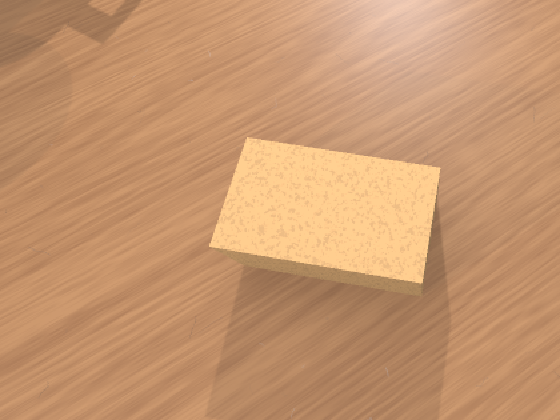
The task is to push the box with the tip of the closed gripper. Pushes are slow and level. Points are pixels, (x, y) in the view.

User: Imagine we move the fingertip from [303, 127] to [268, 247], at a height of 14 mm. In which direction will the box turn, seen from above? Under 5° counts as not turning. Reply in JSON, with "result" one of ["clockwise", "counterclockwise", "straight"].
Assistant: {"result": "counterclockwise"}
